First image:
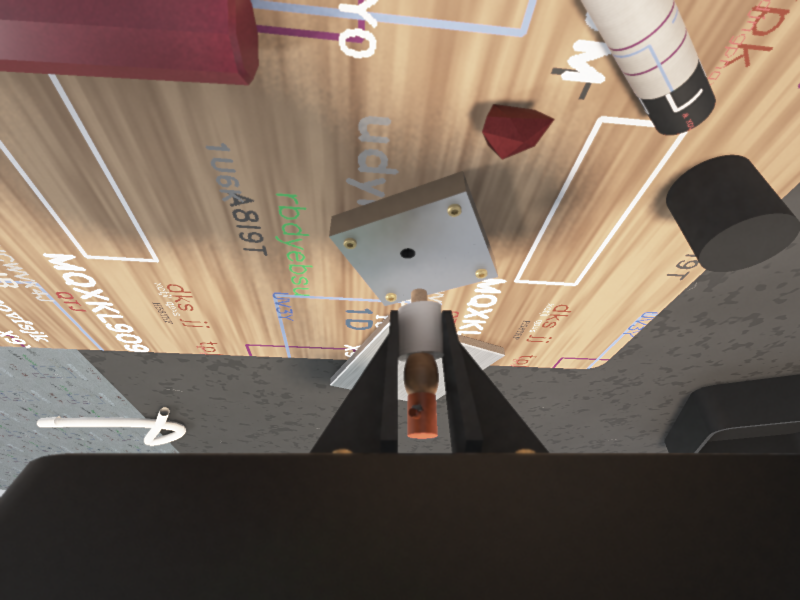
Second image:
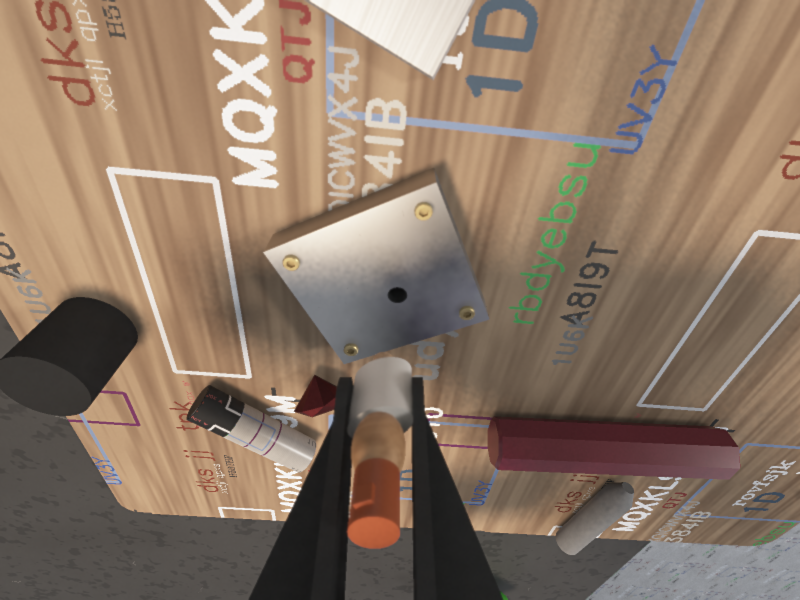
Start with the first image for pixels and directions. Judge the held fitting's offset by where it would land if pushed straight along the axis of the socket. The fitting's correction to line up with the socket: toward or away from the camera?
Away
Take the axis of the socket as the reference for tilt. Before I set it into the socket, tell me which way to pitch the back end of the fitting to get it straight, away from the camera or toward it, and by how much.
Toward the camera by 8°
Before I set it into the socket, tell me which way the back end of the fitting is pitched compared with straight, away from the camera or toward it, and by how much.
Away from the camera by 8°
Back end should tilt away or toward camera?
toward
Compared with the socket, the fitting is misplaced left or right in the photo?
Right
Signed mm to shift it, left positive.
3 mm
